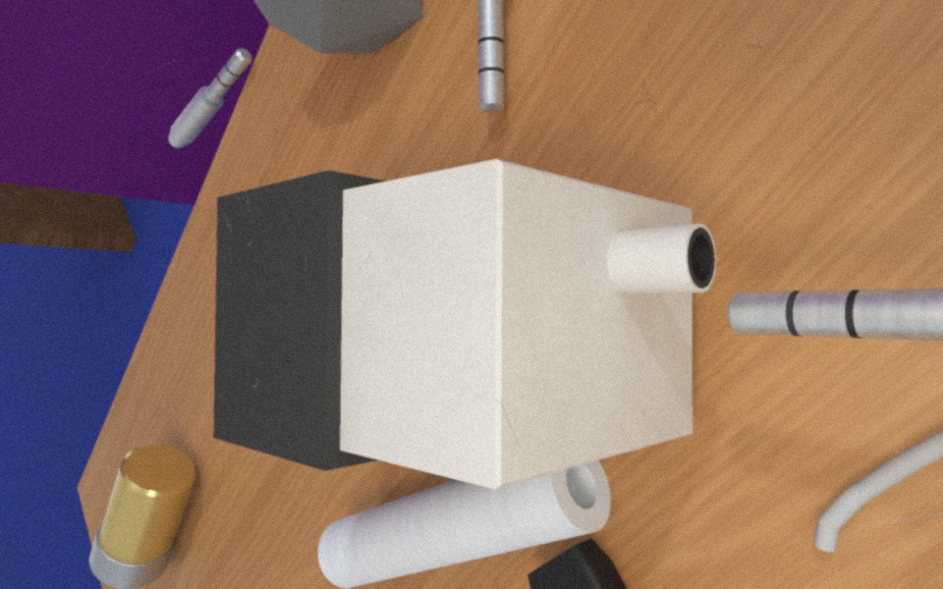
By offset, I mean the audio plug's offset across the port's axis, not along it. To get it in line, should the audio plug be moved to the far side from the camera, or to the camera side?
To the camera side, 7.9 mm.
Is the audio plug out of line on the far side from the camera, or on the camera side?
On the far side from the camera, 7.9 mm.
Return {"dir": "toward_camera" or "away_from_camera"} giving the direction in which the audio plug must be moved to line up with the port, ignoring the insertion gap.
{"dir": "toward_camera"}
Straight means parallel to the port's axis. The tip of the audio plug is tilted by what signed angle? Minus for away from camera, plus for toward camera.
-5°
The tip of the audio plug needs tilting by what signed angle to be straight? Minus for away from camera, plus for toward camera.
+5°
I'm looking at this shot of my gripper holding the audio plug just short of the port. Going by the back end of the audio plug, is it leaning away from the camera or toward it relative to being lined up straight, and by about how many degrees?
Toward the camera, 5°
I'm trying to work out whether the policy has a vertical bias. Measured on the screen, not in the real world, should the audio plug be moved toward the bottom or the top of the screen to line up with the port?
Top
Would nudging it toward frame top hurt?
No
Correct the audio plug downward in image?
No
